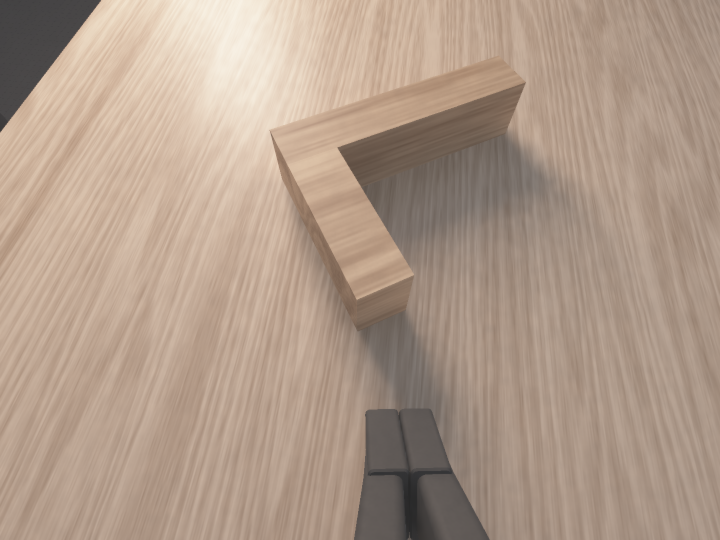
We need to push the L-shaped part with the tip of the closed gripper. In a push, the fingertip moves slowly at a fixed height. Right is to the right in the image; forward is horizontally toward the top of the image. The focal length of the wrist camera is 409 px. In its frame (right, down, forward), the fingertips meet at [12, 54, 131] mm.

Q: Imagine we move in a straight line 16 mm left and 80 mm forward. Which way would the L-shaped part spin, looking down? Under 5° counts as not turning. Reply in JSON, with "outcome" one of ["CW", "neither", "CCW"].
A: {"outcome": "CW"}

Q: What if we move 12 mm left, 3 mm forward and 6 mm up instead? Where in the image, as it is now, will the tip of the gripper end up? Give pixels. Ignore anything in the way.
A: [360, 427]

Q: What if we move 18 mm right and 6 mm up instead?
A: [458, 436]

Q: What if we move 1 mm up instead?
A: [398, 438]
